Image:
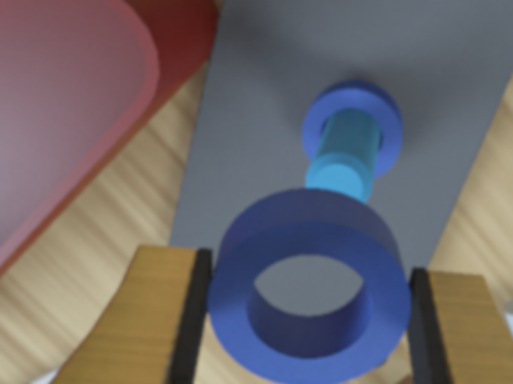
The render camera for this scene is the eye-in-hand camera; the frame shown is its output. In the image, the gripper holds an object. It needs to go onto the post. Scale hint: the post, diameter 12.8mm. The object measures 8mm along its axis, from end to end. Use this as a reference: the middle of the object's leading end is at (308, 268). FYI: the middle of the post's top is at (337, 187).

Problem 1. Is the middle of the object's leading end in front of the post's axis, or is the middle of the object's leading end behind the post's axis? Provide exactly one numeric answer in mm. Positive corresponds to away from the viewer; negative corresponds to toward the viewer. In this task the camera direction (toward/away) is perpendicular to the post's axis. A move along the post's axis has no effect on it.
-9.0

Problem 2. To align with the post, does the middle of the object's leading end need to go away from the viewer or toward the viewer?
Away

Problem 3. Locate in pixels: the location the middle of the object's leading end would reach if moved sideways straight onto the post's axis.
(298, 327)

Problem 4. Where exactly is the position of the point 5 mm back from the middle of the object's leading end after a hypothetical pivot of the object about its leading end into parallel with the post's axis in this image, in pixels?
(301, 291)

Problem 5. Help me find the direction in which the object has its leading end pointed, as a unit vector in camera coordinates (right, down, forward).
[0.00, -0.41, 0.91]

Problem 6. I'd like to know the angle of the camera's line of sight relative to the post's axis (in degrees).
26°

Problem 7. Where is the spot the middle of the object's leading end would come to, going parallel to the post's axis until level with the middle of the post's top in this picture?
(345, 143)

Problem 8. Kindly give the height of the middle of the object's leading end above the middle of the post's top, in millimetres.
42.9 mm

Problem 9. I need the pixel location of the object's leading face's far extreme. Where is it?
(288, 340)

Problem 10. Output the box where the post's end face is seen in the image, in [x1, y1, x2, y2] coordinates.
[313, 164, 362, 209]

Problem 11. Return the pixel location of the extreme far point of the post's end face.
(331, 208)

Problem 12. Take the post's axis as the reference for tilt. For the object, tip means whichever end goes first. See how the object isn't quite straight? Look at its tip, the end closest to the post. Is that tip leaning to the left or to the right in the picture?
Left

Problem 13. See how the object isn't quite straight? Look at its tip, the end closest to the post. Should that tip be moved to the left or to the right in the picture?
Right

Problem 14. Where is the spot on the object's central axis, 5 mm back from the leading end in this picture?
(308, 292)
